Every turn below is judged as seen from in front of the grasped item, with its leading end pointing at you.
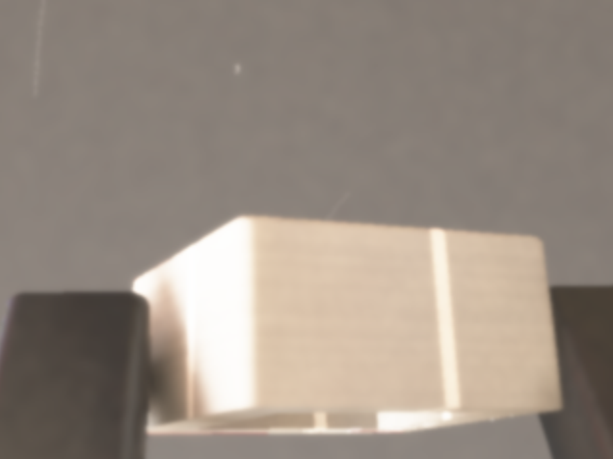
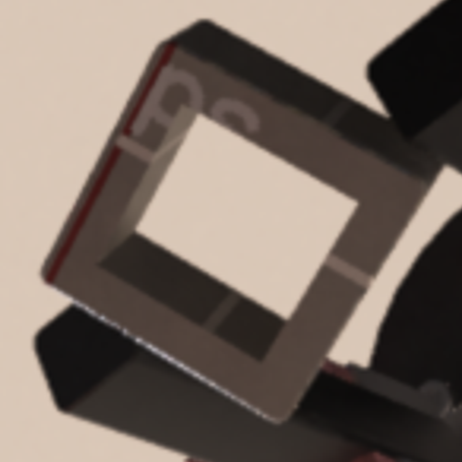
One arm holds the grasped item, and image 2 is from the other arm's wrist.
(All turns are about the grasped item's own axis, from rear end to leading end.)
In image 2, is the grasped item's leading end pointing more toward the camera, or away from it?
toward

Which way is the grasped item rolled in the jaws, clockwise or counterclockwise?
counterclockwise

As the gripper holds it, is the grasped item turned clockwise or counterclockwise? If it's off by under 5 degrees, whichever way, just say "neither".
counterclockwise
